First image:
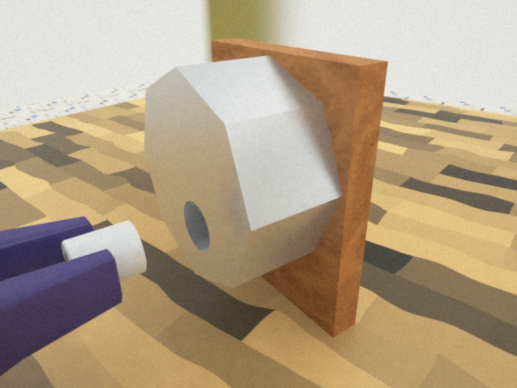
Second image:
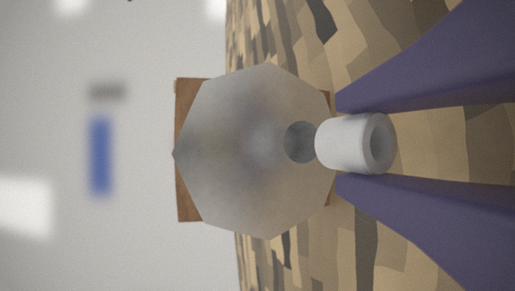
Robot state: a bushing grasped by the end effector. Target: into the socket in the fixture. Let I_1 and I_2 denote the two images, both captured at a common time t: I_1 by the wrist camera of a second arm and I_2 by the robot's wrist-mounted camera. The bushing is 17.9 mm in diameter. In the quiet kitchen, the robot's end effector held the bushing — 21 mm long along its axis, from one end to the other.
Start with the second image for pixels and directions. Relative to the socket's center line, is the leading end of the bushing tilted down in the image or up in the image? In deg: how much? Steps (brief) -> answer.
Leading end at [335, 143]
20 mm back along its center line: [379, 143]
If it were straight, that would be at [379, 143]
The difference has a component of 0.0 px up in the image
At about 3.63 px/mm, that's 0.0 / 3.63 = 0.0 mm
Its rear end leans asin(0.0 / 20) = 0° that way
Answer: 0°
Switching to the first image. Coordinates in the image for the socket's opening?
[196, 226]
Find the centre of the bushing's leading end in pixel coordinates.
[135, 246]
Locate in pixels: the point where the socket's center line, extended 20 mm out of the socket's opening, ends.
[142, 245]
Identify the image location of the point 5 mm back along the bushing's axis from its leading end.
[120, 251]
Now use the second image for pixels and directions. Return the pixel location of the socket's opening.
[302, 142]
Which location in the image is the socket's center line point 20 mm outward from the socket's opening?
[331, 141]
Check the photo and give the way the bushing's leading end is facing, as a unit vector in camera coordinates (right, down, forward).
[-0.32, -0.01, 0.95]
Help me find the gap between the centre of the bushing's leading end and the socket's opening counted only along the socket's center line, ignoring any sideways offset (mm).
22.2
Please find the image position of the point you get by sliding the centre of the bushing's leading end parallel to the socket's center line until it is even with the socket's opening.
[302, 143]
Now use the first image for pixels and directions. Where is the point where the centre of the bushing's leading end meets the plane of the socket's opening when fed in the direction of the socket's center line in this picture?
[195, 225]
